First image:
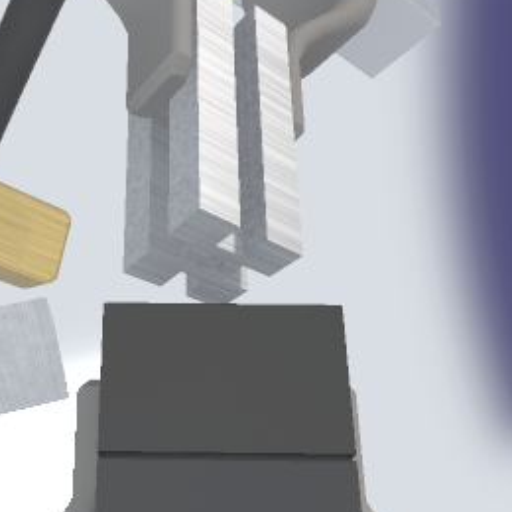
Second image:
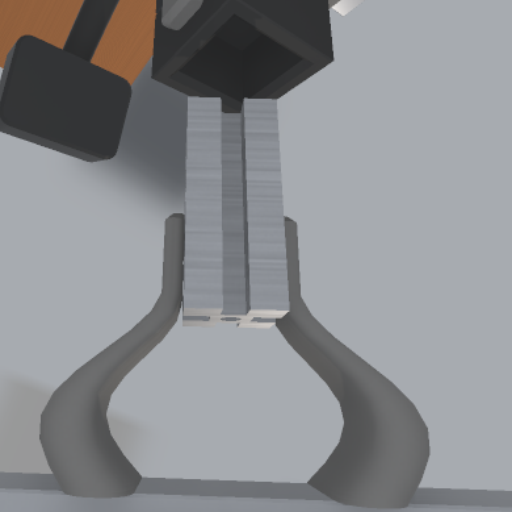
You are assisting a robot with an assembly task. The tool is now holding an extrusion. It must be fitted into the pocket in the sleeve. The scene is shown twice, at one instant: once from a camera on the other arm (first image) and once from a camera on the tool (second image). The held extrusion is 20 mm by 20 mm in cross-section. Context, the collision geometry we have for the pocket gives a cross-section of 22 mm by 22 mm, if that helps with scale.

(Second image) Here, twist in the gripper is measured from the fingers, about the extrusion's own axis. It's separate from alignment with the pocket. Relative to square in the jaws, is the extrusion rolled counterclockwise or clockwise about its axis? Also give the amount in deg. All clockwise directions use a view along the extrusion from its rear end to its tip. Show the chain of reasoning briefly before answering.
Across its tip, its midline runs from (186, 122) to (268, 125)
Square in the fingers, that would run from (186, 123) to (268, 124)
So it's rolled about 1° clockwise
Answer: Clockwise, 1°
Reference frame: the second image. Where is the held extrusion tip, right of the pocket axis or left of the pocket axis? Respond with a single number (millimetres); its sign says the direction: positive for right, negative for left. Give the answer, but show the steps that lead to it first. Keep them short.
Tip at (227, 123), pocket at (239, 71)
Gap along the axis ≈ 13.3 mm
Pushed straight in, it lands at (227, 79)
Its miss has a component of 11.9 px left
Scale that way ≈ 4.0 px/mm
Offset = 11.9 / 4.0 = 3.0 mm
Answer: -3.0
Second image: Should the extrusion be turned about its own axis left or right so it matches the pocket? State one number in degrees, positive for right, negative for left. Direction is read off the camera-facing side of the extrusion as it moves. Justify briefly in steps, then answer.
Across its tip, its midline runs from (186, 122) to (268, 125)
Matched to the pocket, that would run from (194, 109) to (257, 137)
So it's rolled about 34° left
Answer: 34
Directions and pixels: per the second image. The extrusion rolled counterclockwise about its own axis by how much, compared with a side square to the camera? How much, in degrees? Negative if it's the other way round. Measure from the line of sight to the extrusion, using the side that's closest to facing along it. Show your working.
Across its tip, its midline runs from (186, 122) to (268, 125)
Square to the camera, that would run from (187, 125) to (268, 122)
So it's rolled about 7° clockwise
Answer: -7
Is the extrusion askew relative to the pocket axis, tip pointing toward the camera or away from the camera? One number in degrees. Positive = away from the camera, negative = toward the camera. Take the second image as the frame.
1
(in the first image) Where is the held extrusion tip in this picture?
(210, 264)
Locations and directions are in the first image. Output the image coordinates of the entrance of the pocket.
(212, 352)
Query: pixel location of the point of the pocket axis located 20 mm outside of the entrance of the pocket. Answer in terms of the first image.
(210, 242)
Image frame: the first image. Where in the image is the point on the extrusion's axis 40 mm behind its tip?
(207, 71)
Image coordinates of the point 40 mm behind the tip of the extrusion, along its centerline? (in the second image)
(230, 282)
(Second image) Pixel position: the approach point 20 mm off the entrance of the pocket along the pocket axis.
(240, 141)
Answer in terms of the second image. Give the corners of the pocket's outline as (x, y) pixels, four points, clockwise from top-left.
(178, 76), (235, 22), (303, 64), (242, 108)
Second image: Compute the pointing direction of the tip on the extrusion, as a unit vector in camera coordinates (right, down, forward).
[0.02, -0.94, 0.35]
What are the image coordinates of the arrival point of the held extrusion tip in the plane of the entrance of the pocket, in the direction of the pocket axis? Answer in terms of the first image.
(212, 340)
